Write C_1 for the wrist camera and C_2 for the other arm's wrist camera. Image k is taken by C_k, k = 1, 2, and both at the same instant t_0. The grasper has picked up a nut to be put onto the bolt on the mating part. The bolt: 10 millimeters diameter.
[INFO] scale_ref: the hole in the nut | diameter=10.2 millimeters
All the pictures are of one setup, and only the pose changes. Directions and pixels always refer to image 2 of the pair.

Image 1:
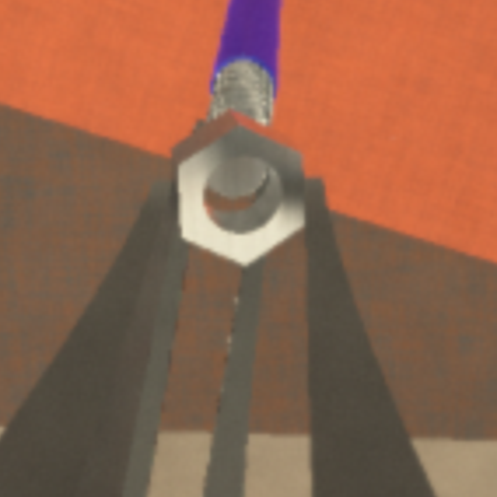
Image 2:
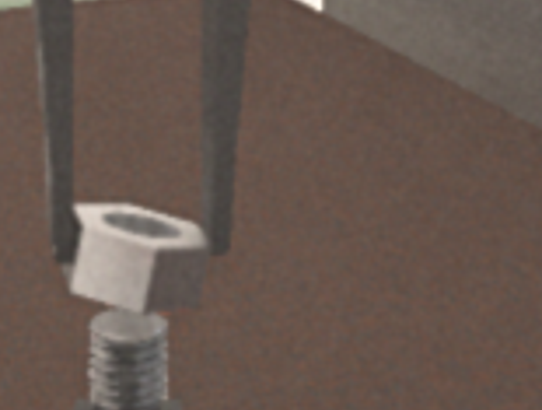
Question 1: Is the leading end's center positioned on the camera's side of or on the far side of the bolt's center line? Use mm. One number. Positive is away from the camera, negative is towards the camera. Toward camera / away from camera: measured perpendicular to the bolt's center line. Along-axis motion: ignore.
0.0
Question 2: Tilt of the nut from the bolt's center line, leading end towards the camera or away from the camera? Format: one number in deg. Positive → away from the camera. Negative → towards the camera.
-3.6
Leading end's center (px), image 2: [128, 290]
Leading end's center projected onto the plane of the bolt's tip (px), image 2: [128, 322]

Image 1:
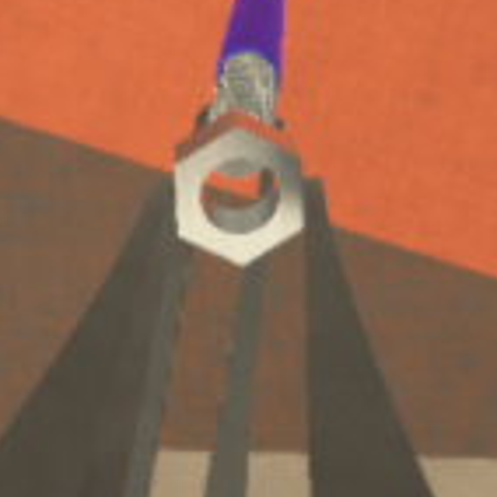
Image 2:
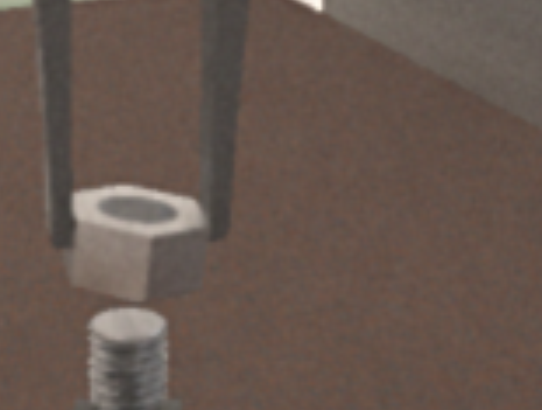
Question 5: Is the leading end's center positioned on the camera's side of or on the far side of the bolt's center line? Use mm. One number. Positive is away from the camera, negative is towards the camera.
-1.8
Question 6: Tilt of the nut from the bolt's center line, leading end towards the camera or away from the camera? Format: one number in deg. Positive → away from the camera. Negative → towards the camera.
+1.1
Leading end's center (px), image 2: [130, 274]
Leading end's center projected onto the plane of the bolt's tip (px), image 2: [130, 327]

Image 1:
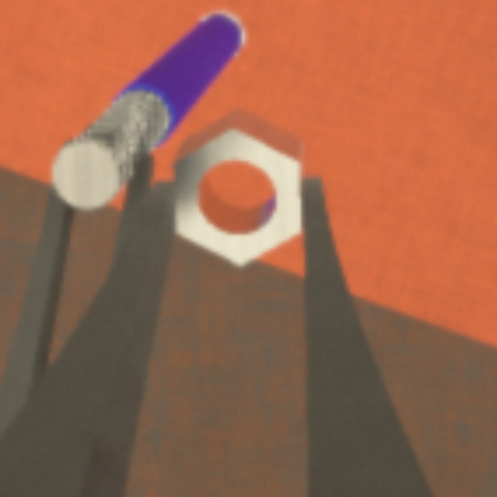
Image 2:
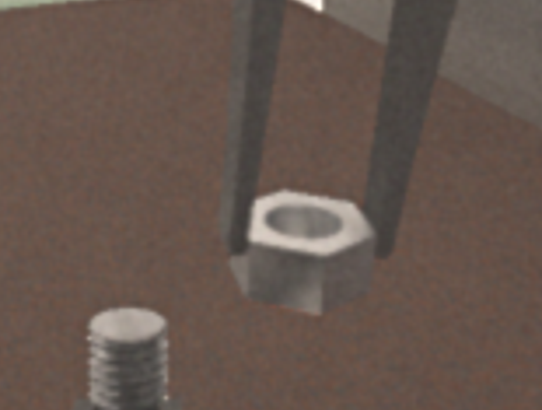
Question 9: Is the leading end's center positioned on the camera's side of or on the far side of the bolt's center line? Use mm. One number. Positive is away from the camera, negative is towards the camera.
+6.5
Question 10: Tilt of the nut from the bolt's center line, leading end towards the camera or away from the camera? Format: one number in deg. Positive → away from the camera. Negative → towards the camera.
+7.4
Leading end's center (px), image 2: [298, 280]
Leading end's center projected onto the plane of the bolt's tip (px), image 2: [297, 306]

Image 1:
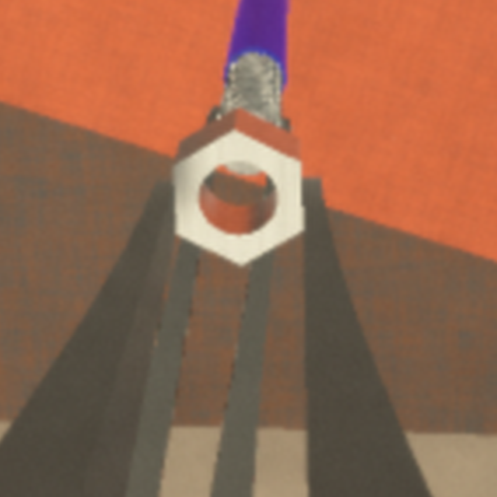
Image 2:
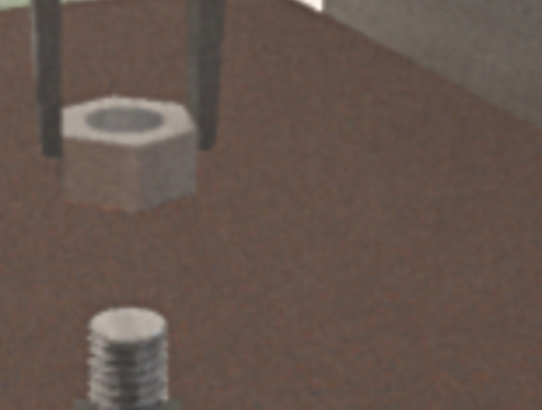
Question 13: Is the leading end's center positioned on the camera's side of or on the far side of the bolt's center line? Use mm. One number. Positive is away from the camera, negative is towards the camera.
+1.8
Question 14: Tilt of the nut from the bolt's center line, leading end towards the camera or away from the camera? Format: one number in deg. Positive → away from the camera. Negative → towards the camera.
+5.1
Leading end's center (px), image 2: [124, 185]
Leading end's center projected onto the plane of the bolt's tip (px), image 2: [125, 316]

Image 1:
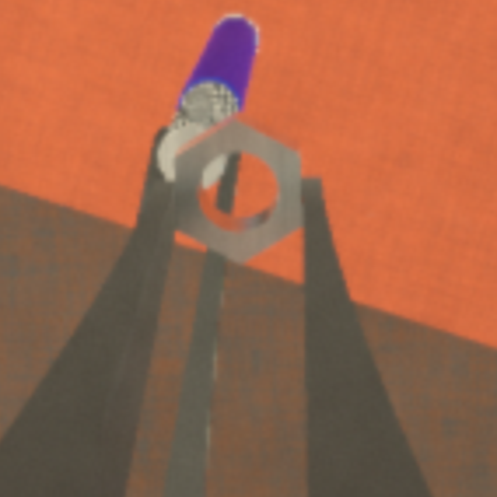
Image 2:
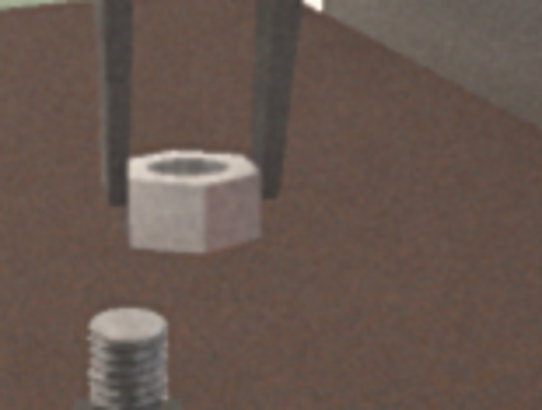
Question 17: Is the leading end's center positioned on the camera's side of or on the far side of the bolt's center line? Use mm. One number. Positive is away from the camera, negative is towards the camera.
+0.9
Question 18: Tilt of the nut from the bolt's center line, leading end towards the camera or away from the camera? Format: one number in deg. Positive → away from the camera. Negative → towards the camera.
-2.8
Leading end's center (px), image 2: [188, 233]
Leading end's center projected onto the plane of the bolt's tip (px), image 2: [187, 319]

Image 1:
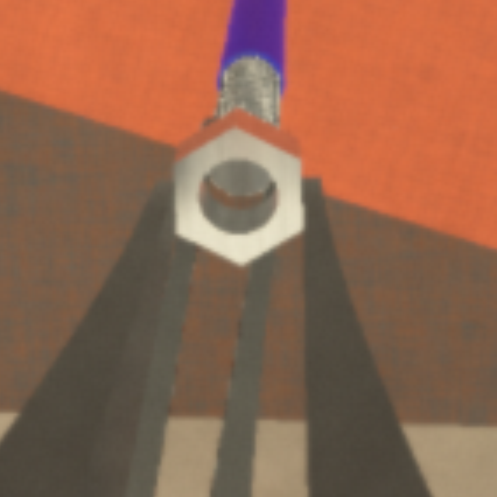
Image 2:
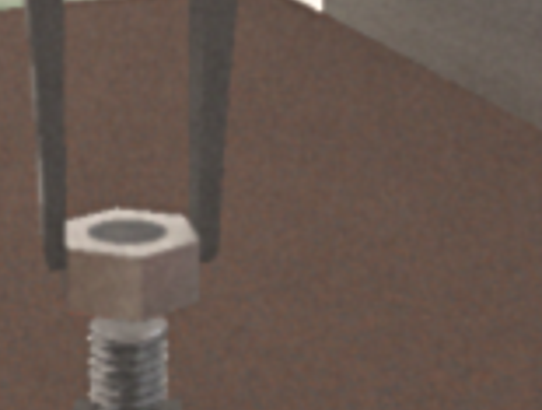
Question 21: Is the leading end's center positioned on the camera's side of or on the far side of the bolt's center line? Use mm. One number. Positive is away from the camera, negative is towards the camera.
0.0
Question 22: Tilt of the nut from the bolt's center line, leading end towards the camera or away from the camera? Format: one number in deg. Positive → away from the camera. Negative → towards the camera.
0.0
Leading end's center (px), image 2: [128, 296]
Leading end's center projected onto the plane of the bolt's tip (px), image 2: [128, 322]
